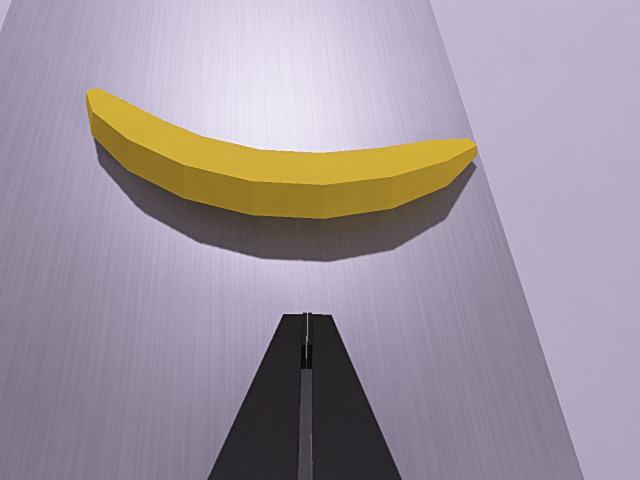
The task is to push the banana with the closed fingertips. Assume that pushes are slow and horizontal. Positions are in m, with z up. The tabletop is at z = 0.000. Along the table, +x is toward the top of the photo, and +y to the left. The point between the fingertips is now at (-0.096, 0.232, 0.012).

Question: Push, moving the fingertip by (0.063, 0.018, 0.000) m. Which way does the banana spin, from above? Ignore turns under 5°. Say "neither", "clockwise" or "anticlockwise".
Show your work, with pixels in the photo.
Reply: The push goes from (307, 324) to (266, 173).
In the photo, it goes mostly up.
The center of mass is at (264, 165).
The push's line passes through the center of mass.
Pushing up, through the center of mass, slides it with almost no turn.
Answer: neither
